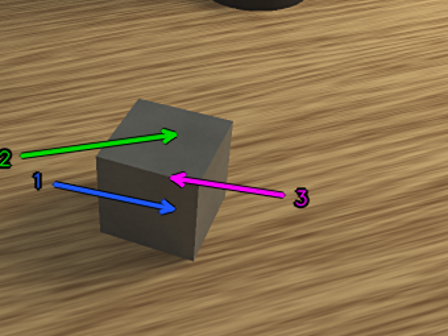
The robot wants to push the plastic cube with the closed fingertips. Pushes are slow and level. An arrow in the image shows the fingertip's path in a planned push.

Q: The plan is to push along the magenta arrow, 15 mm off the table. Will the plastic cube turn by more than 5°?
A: Yes.
